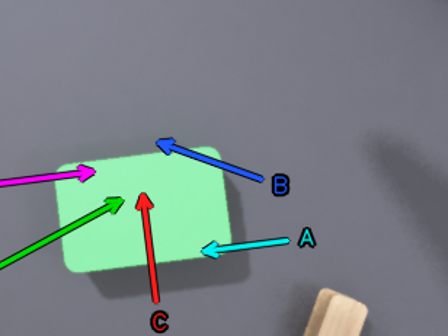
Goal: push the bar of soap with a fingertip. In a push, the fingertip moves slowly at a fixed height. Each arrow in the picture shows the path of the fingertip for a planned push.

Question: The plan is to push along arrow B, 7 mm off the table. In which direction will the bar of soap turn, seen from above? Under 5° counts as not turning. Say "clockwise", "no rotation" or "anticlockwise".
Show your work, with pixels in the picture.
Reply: The push goes from (261, 179) to (159, 142).
In the picture, it goes mostly left.
The center of mass is at (143, 208).
The push's line passes above the center of mass.
Pushing left, above the center of mass, turns it counterclockwise.
Answer: anticlockwise
